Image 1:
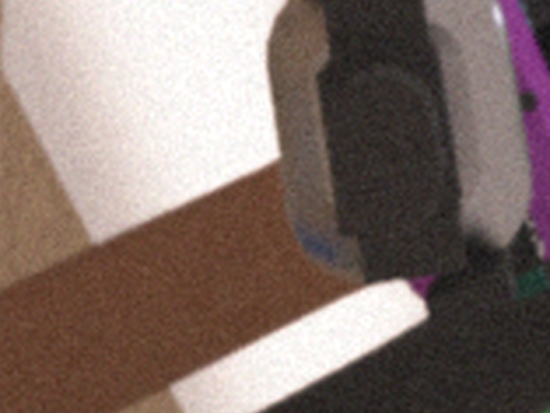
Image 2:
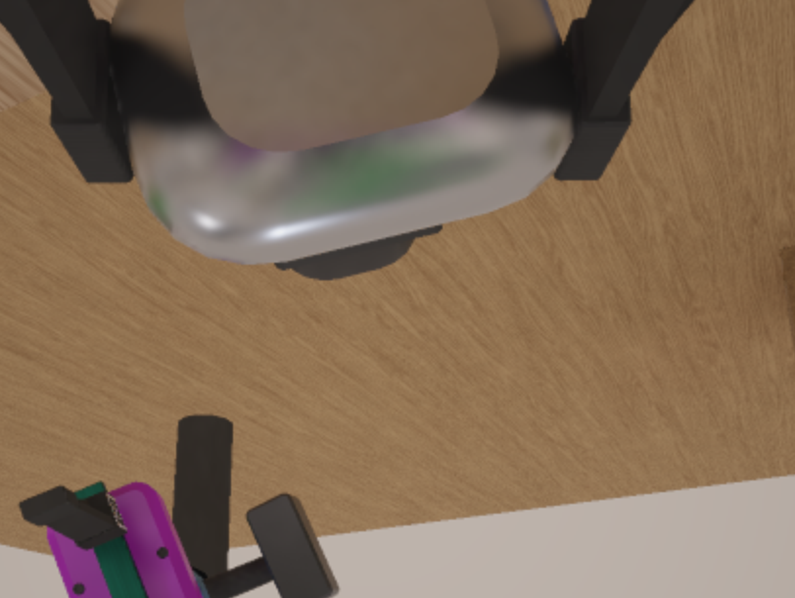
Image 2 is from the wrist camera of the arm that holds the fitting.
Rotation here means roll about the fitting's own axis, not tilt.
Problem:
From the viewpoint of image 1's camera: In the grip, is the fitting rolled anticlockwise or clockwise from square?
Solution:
Clockwise

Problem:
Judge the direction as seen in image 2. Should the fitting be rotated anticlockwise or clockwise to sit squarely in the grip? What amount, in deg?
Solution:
14 deg clockwise

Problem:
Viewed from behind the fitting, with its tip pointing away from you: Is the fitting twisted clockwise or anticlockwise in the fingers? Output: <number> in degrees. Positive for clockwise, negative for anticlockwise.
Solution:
-14

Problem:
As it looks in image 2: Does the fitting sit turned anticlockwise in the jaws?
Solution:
Yes
